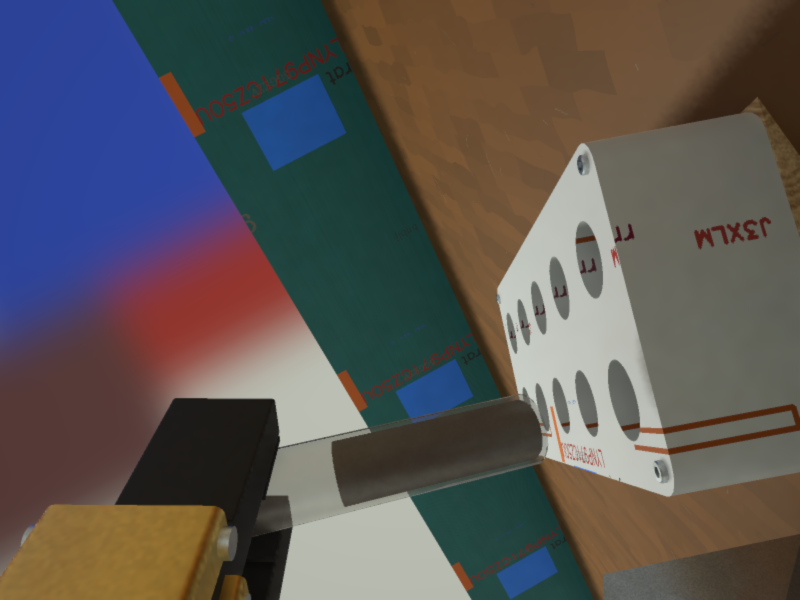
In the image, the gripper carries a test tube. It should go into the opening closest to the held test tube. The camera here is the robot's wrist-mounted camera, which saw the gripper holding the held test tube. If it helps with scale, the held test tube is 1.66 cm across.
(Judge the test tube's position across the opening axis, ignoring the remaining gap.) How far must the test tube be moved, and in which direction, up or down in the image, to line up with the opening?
2 mm up

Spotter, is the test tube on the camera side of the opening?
Yes

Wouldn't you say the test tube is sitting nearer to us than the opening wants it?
Yes

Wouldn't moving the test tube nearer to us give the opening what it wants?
No

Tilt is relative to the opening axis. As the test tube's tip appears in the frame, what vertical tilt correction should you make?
Tip tilted down

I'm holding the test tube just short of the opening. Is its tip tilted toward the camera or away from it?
Away from the camera.

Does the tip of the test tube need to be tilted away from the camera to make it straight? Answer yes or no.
no

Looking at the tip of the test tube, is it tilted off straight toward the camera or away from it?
Away
